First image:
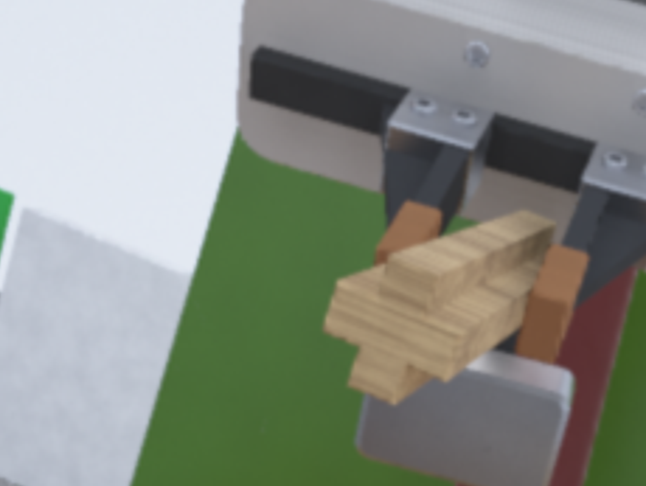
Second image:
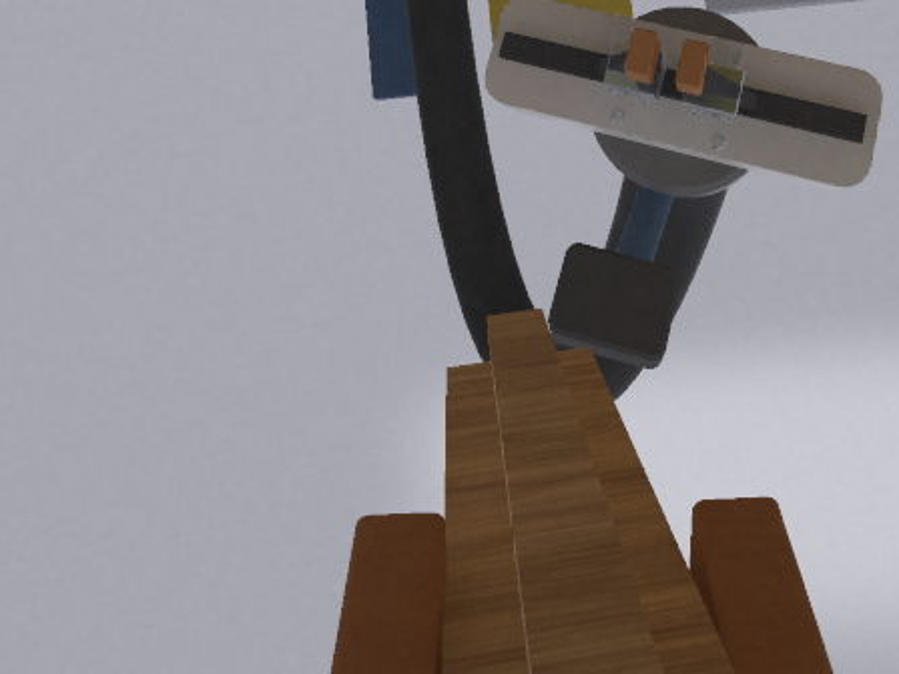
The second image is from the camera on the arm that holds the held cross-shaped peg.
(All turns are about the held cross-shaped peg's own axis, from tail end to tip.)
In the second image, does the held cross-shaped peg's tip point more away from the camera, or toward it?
away
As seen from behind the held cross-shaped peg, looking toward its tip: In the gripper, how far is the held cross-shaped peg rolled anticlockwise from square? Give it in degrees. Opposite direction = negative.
5
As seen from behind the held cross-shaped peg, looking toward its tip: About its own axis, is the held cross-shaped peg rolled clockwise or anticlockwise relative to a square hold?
anticlockwise
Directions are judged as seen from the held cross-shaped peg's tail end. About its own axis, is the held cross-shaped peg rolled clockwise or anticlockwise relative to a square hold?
anticlockwise
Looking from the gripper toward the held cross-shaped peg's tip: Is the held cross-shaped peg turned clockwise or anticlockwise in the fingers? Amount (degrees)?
anticlockwise, 5°
